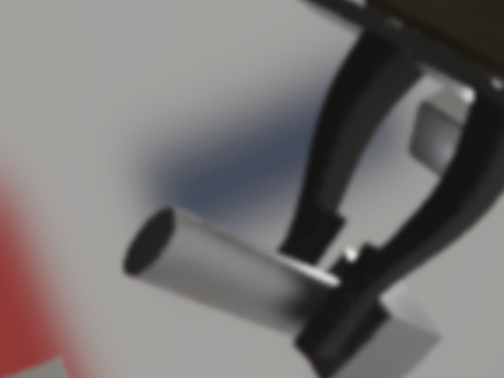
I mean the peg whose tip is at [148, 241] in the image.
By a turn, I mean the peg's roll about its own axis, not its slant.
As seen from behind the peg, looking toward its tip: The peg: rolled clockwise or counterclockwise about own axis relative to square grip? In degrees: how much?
counterclockwise, 9 deg
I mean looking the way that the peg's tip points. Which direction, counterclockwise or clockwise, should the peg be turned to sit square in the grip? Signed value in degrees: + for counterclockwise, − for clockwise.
-9
